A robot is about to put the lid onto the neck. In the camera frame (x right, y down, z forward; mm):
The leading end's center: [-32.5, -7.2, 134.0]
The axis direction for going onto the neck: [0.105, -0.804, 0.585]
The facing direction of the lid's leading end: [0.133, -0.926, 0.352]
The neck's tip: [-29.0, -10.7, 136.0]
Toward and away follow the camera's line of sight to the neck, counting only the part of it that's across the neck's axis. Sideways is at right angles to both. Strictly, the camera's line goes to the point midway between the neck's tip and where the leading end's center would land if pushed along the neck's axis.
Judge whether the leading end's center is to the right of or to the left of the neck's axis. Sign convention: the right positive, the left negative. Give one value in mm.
-2.7
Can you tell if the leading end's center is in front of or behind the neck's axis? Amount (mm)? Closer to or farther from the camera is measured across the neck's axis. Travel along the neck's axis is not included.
behind, 1.6 mm
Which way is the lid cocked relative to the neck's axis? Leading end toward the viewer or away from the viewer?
toward
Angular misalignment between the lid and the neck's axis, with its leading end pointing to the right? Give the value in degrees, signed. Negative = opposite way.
-4
